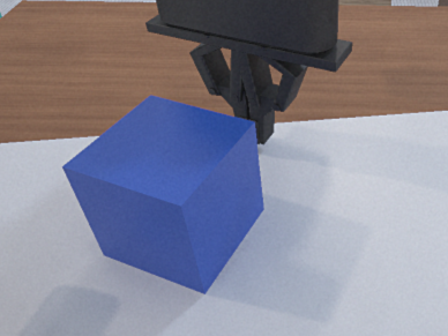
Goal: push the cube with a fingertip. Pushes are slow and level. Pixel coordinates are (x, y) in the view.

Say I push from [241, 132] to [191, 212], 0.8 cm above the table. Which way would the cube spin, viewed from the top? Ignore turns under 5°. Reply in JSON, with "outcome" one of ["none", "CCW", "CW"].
{"outcome": "none"}
